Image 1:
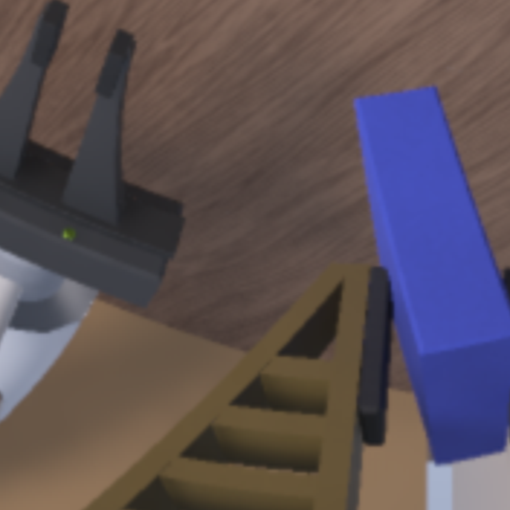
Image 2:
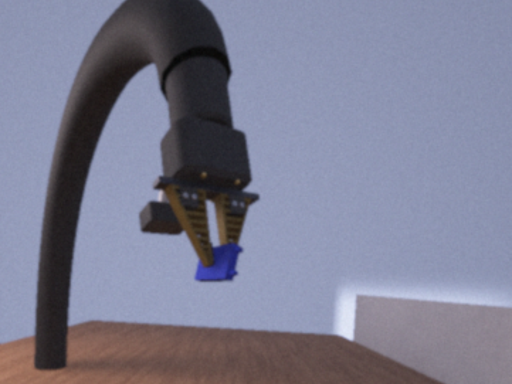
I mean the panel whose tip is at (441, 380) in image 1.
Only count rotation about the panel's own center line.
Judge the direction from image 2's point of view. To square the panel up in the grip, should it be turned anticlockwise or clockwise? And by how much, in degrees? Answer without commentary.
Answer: 14 degrees anticlockwise
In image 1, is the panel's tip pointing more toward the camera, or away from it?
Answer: Away
